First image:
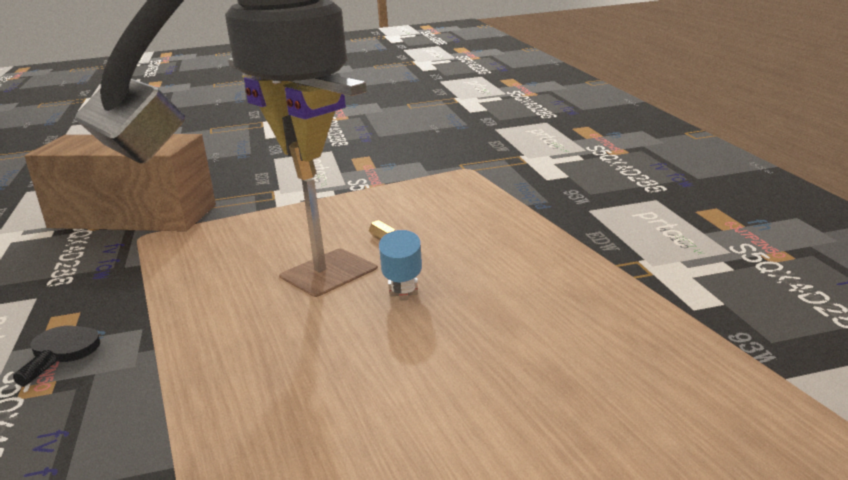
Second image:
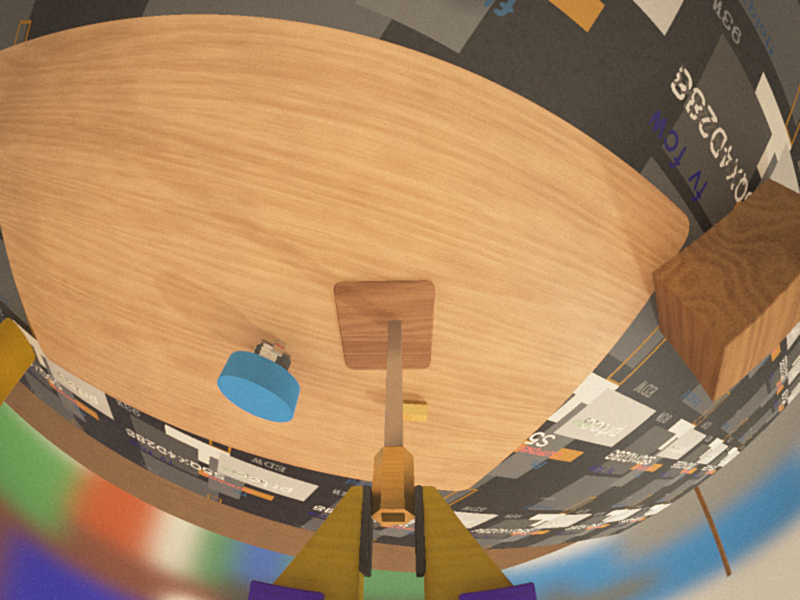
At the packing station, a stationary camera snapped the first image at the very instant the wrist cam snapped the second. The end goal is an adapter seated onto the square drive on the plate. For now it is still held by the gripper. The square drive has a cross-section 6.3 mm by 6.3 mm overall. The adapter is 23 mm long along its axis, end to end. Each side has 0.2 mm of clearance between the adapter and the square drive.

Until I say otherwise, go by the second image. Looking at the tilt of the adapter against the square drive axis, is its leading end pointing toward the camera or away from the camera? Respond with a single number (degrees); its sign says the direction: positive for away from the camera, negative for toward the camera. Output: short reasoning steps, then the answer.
Leading end at [393, 455]
20 mm back along its center line: [393, 508]
If it were straight, that would be at [393, 511]
The difference has a component of 2.8 px toward the camera
At about 1.04 px/mm, that's 2.8 / 1.04 = 2.7 mm
Its back end leans asin(2.7 / 20) = 8° that way, so its leading end points away from the camera
=> 8
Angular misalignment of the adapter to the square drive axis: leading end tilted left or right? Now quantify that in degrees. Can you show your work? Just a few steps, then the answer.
Leading end at [393, 455]
20 mm back along its center line: [393, 508]
If it were straight, that would be at [393, 511]
The difference has a component of 0.3 px left
At about 3.45 px/mm, that's 0.3 / 3.45 = 0.1 mm
Its back end leans asin(0.1 / 20) = 0° that way
=> 0°
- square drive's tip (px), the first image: [307, 179]
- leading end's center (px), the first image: [307, 176]
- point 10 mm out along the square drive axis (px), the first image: [305, 164]
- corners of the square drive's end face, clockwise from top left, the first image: [301, 179], [309, 176], [314, 178], [306, 181]
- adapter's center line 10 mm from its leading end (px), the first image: [303, 162]
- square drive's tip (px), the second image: [394, 450]
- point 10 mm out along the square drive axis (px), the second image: [393, 476]
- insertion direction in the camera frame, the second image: [0.00, -0.56, 0.83]
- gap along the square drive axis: 2.2 mm
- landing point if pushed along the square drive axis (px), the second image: [393, 450]
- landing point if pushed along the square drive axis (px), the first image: [307, 179]
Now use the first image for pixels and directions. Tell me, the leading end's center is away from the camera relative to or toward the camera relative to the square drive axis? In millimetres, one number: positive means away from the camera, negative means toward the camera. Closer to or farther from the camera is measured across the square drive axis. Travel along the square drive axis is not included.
-0.1
